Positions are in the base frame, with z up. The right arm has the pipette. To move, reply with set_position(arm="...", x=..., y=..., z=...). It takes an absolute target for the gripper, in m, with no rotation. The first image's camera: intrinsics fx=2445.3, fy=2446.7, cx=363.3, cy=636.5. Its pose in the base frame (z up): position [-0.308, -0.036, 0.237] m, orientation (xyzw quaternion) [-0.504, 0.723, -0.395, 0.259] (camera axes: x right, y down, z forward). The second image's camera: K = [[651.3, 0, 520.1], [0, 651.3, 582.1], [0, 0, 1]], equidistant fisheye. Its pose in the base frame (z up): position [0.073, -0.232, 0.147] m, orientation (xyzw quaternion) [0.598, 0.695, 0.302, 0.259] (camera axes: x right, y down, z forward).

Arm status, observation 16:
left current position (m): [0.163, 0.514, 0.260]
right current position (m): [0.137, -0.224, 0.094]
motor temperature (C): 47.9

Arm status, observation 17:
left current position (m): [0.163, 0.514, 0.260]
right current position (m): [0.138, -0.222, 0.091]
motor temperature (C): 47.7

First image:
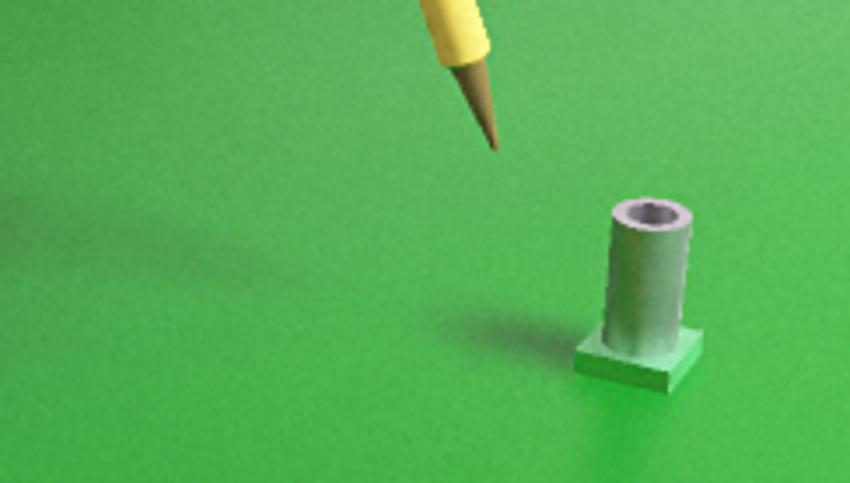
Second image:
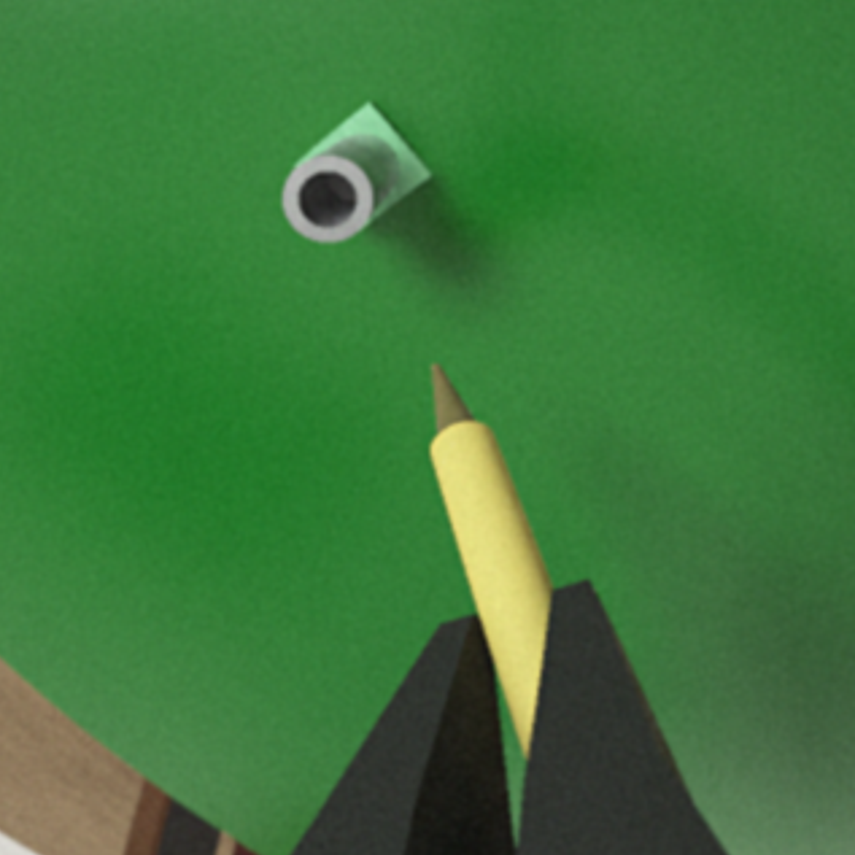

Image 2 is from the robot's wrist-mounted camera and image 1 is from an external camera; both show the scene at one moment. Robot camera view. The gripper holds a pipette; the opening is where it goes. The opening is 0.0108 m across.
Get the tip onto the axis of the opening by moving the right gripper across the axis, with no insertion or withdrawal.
set_position(arm="right", x=0.109, y=-0.244, z=0.091)

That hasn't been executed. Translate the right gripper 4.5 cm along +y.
set_position(arm="right", x=0.138, y=-0.177, z=0.091)

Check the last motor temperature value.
47.7 C
